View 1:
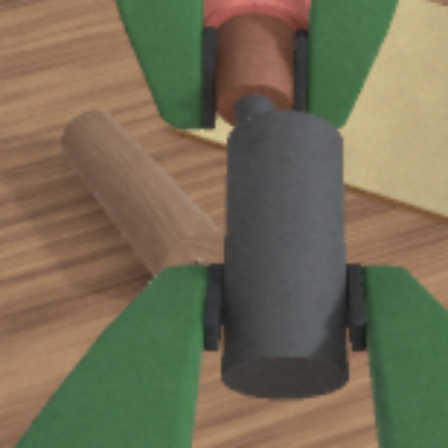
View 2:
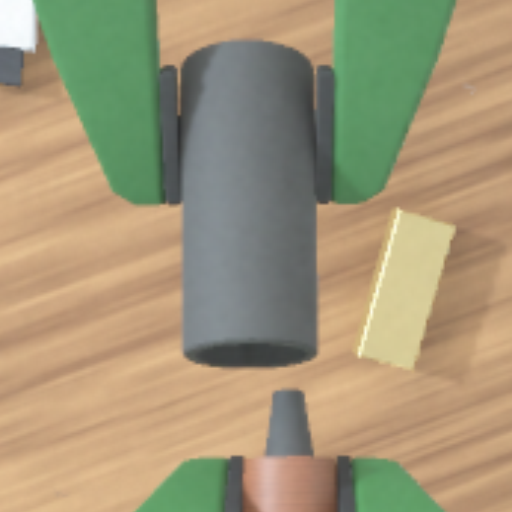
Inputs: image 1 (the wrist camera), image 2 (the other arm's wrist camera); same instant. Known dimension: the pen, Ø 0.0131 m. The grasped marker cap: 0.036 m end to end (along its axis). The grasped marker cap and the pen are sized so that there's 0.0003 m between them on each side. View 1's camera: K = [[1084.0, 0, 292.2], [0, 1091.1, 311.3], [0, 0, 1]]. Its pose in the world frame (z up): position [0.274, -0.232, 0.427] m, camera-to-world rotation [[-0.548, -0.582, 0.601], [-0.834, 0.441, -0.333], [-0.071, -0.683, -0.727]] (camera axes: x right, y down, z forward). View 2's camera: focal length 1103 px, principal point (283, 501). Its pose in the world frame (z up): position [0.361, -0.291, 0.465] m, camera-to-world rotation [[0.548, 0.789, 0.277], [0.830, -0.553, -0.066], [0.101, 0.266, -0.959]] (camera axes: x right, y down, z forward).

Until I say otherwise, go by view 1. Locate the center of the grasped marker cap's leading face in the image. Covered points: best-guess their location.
(285, 141)

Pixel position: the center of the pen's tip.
(253, 156)

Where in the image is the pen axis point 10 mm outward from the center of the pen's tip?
(252, 213)

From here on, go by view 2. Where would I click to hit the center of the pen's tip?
(288, 391)

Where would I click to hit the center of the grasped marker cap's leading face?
(250, 355)

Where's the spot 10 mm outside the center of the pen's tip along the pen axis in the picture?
(287, 314)

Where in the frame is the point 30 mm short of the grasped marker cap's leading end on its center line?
(247, 116)

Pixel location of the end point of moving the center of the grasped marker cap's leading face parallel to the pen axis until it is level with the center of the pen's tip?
(251, 383)

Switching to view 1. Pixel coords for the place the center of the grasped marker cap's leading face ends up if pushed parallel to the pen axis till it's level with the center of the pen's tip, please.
(285, 122)

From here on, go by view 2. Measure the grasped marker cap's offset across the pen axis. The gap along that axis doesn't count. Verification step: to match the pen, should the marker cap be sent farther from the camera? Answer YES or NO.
YES

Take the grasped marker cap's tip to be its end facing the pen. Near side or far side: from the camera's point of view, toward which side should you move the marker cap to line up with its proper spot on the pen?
Far side

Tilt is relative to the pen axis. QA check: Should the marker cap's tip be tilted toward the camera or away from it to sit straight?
The tip should be tilted 3° away from the camera.

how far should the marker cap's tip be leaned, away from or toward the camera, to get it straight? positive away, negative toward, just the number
+3°
